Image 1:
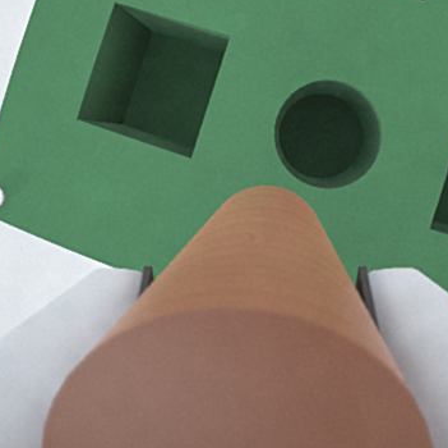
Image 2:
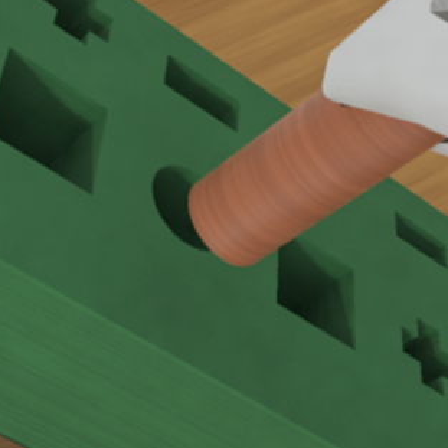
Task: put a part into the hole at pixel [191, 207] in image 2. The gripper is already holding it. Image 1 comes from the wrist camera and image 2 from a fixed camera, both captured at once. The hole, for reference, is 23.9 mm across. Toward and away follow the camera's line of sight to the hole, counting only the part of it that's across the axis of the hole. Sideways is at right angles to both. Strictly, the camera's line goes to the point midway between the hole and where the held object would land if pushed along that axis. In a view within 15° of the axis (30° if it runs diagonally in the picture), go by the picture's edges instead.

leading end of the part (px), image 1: (265, 242)
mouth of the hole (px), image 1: (328, 134)
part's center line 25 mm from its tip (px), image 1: (261, 273)
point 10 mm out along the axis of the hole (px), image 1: (331, 133)
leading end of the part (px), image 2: (225, 222)
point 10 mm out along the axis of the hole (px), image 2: (218, 186)
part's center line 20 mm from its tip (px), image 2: (293, 175)
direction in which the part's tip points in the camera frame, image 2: [-0.61, 0.48, 0.63]
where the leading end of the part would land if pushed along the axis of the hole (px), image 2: (162, 269)
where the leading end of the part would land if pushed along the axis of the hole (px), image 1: (270, 226)
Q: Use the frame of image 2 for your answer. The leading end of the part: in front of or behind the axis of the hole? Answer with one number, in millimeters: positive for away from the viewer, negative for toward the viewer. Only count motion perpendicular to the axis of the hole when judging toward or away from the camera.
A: -22.6
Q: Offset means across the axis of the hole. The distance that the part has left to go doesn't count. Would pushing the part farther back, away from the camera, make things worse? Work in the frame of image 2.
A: No
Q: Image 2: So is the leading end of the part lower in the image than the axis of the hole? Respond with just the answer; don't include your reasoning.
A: yes
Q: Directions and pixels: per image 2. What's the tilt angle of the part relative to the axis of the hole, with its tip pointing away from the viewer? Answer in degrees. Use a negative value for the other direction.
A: -1
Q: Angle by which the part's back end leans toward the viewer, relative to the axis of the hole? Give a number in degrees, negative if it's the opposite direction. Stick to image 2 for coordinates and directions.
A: -1
